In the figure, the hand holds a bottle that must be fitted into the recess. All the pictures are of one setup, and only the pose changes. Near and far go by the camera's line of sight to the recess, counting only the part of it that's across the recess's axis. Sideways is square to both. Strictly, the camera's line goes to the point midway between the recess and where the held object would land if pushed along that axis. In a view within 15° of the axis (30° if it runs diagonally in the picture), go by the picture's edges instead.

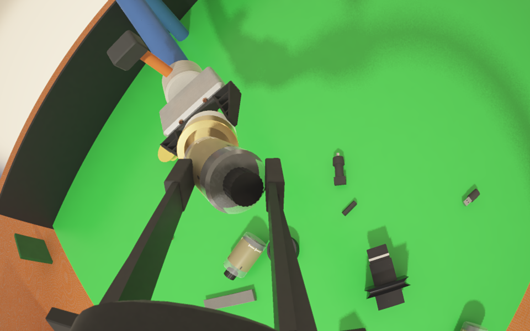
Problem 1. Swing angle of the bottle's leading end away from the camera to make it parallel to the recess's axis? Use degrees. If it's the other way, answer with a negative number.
-11
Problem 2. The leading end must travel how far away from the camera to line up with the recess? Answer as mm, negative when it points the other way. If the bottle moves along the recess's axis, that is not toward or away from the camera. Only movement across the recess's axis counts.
-2.5
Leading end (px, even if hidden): (207, 161)
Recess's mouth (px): (207, 150)
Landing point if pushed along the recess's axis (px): (208, 153)
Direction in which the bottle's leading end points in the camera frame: [-0.45, -0.21, 0.87]
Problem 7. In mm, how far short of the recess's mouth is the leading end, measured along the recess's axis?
Hard to tell from this far: roughly 8 to 32 mm. A closer look would settle it.

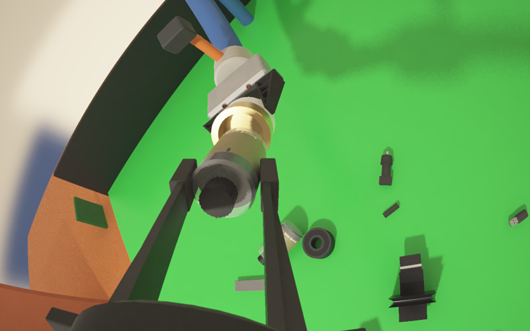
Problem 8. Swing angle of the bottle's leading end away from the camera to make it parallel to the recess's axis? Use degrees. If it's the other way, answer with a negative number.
0
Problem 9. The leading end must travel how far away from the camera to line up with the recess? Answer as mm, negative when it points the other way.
0.0
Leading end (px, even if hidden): (242, 150)
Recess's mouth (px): (240, 136)
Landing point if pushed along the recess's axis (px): (247, 140)
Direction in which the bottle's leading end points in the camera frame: [0.14, -0.41, 0.90]
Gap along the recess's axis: 24.0 mm

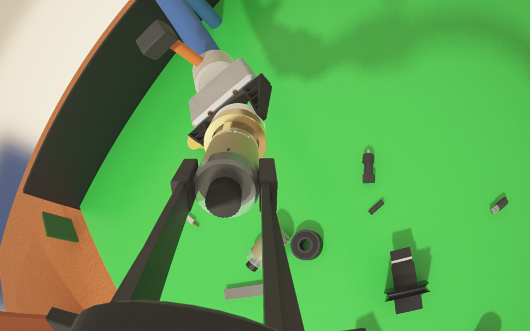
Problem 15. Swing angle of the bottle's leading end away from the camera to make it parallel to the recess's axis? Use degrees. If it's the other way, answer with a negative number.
0
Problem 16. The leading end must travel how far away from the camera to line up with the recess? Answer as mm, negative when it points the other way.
0.0
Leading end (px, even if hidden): (233, 150)
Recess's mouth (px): (234, 144)
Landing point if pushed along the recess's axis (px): (234, 144)
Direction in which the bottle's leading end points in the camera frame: [0.00, -0.41, 0.91]
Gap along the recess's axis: 13.6 mm

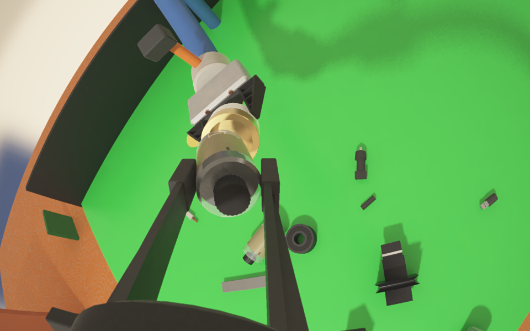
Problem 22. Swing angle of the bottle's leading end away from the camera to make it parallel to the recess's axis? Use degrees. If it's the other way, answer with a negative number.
-6
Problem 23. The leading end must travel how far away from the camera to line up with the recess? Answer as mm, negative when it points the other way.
0.9
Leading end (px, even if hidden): (221, 153)
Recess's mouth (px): (229, 141)
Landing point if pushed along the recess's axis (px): (225, 139)
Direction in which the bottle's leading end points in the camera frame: [-0.20, -0.37, 0.91]
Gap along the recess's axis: 31.4 mm

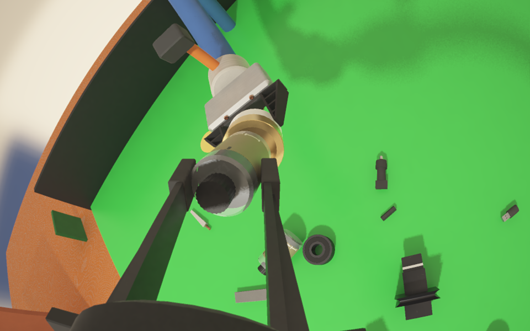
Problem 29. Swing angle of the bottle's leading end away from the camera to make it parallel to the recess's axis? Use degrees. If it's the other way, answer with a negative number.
-2
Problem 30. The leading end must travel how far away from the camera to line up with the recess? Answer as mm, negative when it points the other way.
1.3
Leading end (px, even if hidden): (246, 154)
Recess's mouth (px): (252, 150)
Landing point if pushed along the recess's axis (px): (248, 148)
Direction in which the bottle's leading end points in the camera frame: [0.20, -0.33, 0.92]
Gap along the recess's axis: 14.8 mm

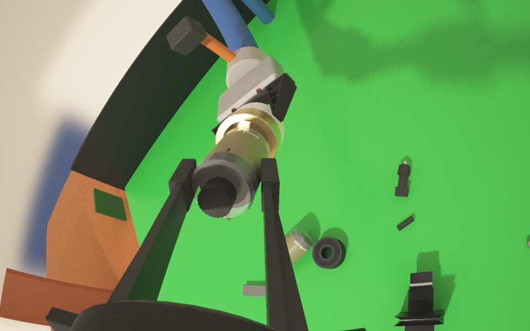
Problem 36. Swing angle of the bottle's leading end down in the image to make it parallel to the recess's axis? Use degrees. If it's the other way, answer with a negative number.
0
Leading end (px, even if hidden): (245, 150)
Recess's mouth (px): (245, 144)
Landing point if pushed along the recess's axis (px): (249, 144)
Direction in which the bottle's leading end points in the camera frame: [0.18, -0.42, 0.89]
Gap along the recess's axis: 12.2 mm

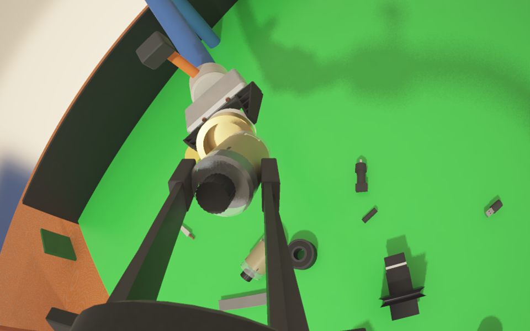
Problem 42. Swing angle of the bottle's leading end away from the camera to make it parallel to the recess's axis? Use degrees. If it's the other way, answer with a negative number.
4
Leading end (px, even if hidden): (246, 154)
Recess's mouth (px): (225, 145)
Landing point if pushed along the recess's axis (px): (247, 146)
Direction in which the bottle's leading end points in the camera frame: [0.20, -0.34, 0.92]
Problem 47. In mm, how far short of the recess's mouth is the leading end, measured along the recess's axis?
Hard to tell from this far: roughly 15 to 40 mm. A closer look would settle it.
